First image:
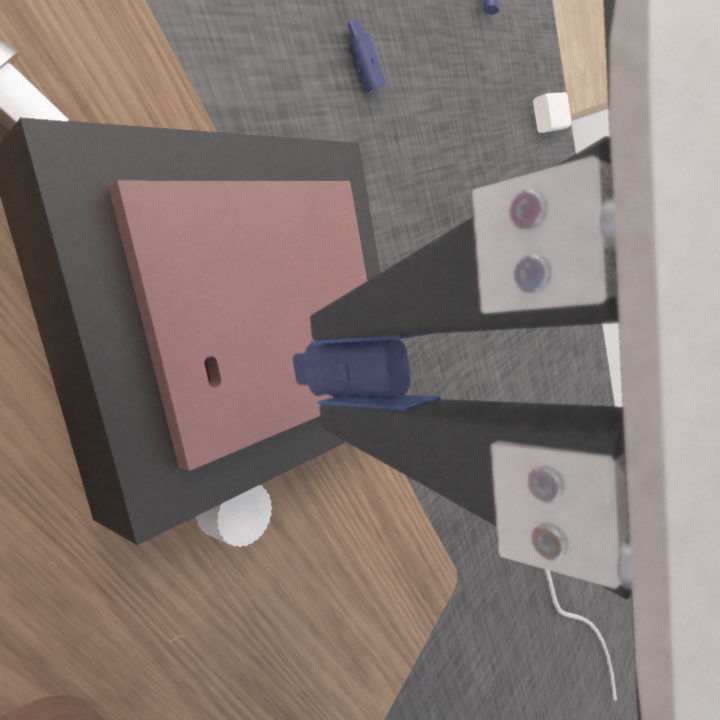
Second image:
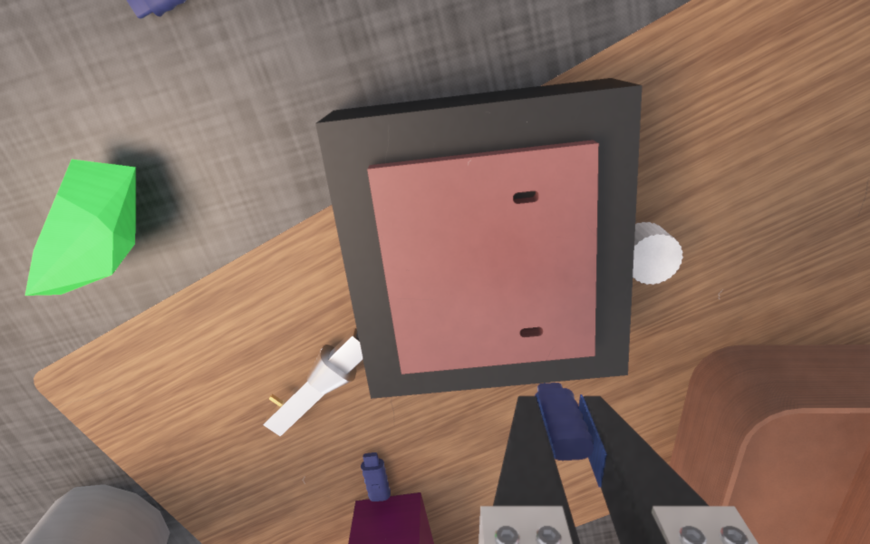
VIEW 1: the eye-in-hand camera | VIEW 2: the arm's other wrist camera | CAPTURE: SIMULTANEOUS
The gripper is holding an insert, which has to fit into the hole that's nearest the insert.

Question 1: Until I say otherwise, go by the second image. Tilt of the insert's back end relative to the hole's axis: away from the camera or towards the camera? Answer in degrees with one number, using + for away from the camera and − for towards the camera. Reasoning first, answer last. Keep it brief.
If it were straight, the insert would be seen about 38° from end-on
It's seen about 36° from end-on
Its back end leans 38 - 36 = 2° towards the camera, so its tip points away from the camera
So: -2

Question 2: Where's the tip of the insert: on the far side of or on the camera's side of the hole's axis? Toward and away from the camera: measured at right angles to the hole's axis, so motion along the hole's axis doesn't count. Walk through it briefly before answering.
The second image: tip at (549, 386), hole at (531, 332)
The first image: tip at (298, 369), hole at (212, 371)
Let g be the gap along the axis, d the offset away from the second image's camera, and s the offset to the right in the second image
s ≈ 0.0 mm
In the second image it looks 17.7 mm out along the axis: 0.54 g + 0.84 d = 17.7
In the first image it looks 19.1 mm out along the axis: 0.5 g - 0.76 d + 0.41 s = 19.1
Solving: g = 35.5 mm, d = -1.8 mm
So: Camera's side

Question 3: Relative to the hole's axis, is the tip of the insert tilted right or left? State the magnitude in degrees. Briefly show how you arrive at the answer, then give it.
Tip at (549, 386)
20 mm back along its center line: (564, 427)
If it were straight, that would be at (563, 430)
The difference has a component of 1.4 px right
At about 3.63 px/mm, that's 1.4 / 3.63 = 0.4 mm
Its back end leans asin(0.4 / 20) = 1° that way, so its tip points left
So: 1 degree left
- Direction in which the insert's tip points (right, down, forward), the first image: [-0.75, 0.00, 0.67]
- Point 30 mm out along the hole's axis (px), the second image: (547, 380)
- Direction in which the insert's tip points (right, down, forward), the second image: [0.00, -0.36, 0.93]
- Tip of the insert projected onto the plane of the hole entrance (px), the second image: (530, 328)
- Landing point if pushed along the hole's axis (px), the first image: (217, 369)

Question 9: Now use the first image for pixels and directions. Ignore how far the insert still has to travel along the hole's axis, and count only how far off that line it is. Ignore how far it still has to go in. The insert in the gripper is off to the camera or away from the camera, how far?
Away from the camera, 1.6 mm.
